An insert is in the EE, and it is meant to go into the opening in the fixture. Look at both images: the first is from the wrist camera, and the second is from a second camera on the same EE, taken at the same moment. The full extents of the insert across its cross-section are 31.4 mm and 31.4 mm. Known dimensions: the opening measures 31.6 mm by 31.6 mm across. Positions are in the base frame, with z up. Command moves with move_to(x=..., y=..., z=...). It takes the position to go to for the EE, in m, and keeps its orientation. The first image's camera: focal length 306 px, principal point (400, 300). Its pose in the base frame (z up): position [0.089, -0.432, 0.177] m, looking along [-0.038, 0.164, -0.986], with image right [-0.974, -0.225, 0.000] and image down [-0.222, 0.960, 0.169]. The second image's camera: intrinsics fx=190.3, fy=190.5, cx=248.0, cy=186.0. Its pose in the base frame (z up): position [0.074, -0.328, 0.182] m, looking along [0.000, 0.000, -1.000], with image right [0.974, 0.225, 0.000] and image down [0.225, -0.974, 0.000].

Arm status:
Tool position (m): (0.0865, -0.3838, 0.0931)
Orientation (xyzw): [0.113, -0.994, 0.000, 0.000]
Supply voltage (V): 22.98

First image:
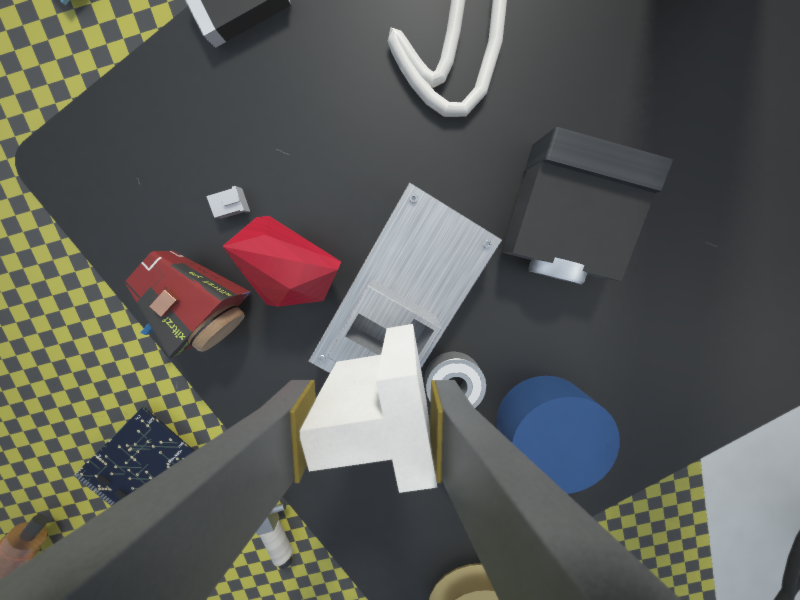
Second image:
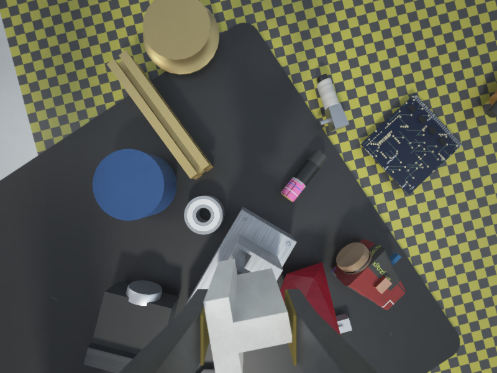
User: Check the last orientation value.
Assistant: [0.113, -0.994, 0.000, 0.000]

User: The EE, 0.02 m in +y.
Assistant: move_to(x=0.0865, y=-0.3638, z=0.0931)
